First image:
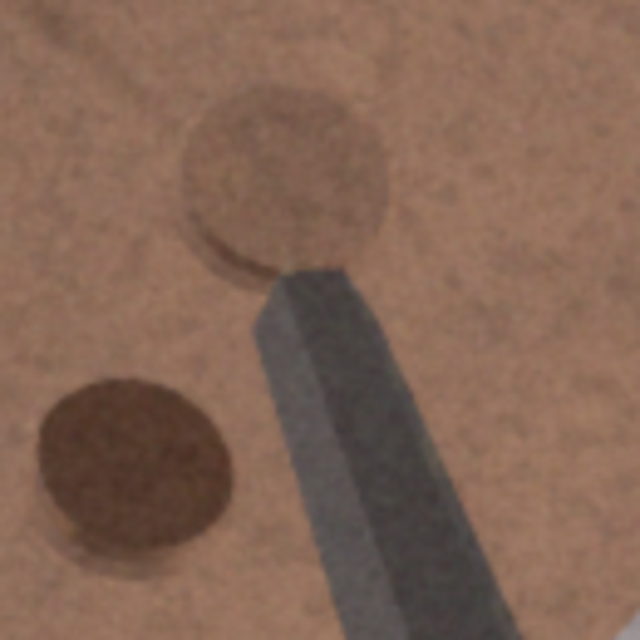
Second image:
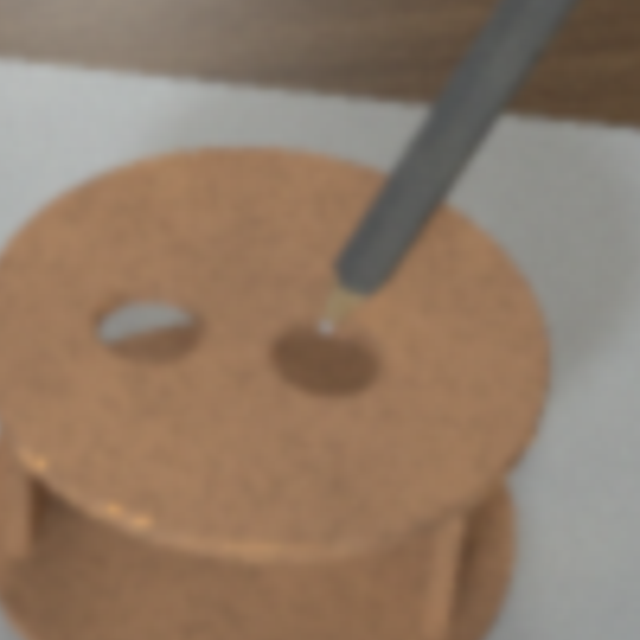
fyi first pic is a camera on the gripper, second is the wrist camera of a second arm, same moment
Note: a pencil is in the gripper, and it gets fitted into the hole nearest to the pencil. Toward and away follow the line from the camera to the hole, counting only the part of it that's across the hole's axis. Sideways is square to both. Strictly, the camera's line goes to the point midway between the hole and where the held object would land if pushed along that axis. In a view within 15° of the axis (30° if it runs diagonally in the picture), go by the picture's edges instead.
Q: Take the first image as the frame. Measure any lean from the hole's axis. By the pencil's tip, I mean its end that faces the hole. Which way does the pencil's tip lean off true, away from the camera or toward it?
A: Away

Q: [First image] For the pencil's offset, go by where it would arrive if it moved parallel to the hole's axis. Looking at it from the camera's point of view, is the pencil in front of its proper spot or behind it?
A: behind

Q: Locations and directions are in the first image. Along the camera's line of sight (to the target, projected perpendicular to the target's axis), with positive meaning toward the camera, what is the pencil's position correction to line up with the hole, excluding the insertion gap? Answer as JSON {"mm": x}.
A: {"mm": 1.1}
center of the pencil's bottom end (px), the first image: (292, 265)
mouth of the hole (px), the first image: (281, 189)
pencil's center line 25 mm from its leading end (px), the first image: (332, 372)
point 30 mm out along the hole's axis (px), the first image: (168, 398)
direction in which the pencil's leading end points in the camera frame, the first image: [-0.27, -0.11, 0.96]
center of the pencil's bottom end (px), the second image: (321, 331)
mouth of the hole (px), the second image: (328, 356)
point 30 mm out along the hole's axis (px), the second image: (349, 182)
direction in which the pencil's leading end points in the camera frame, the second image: [-0.27, 0.55, 0.79]
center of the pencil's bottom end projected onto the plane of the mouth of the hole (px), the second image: (317, 369)
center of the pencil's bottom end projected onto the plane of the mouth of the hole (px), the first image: (313, 222)
